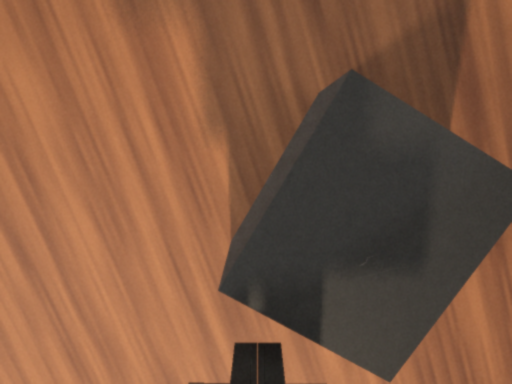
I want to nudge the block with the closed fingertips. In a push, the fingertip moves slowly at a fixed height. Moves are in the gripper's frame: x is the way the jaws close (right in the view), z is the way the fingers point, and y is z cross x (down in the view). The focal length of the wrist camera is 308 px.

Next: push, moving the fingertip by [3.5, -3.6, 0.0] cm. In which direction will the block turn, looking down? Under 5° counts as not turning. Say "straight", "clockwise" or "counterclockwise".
counterclockwise

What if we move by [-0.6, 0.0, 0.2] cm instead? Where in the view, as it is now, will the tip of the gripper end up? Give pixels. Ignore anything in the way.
[242, 366]

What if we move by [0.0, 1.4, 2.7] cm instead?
[257, 354]
